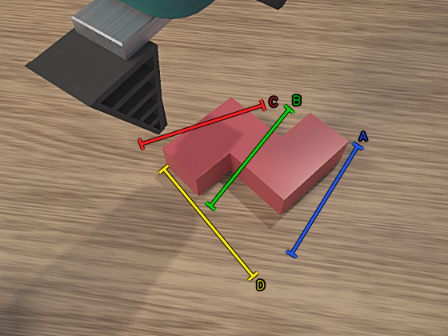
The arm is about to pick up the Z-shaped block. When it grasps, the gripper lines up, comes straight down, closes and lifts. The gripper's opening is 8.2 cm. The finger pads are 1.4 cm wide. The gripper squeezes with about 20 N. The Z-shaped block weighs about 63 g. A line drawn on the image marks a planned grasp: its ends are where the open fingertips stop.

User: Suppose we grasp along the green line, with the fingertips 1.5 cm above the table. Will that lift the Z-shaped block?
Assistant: Yes
